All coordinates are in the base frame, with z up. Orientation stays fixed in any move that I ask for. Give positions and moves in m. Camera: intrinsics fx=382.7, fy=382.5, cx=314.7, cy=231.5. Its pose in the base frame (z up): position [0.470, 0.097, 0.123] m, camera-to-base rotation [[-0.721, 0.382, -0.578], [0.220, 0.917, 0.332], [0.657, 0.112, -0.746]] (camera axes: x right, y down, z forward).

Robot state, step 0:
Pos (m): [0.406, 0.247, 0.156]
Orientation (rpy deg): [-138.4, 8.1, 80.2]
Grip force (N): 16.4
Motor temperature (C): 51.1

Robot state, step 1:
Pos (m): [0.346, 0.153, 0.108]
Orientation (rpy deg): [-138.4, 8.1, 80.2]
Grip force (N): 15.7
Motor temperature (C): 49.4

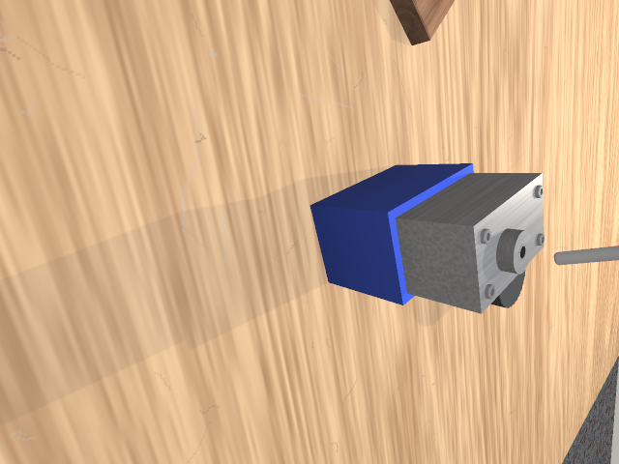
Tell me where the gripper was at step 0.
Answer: [0.406, 0.247, 0.156]

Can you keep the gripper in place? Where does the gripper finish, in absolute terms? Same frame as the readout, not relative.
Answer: [0.346, 0.153, 0.108]

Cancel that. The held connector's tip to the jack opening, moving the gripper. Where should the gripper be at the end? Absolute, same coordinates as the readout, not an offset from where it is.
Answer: [0.344, 0.153, 0.098]
